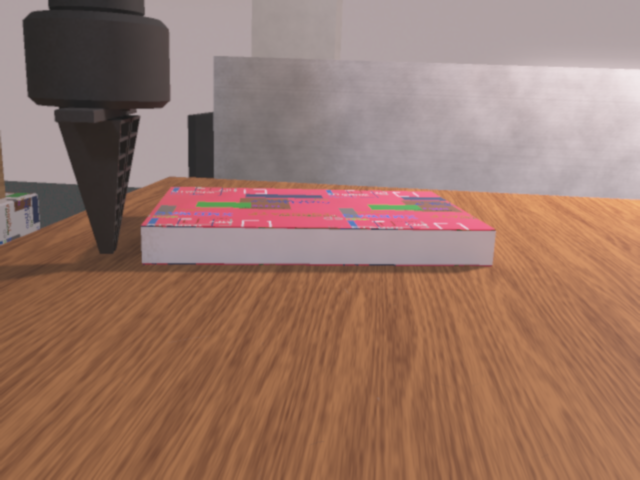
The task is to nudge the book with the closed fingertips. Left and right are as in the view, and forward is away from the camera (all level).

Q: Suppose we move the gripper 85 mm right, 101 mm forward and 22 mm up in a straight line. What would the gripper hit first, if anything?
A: The book
